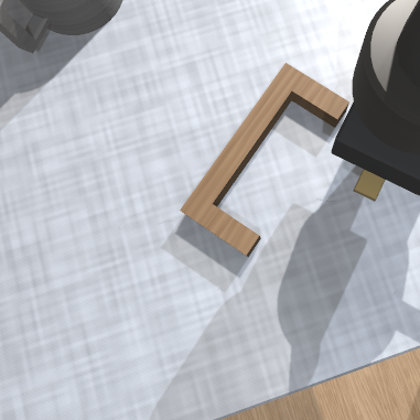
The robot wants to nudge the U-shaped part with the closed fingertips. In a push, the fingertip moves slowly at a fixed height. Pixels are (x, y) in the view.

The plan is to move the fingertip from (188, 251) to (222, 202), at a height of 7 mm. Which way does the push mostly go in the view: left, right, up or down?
up

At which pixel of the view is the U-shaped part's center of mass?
(256, 151)

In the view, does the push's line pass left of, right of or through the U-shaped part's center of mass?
Through it

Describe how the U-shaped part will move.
It slides along with almost no turn.
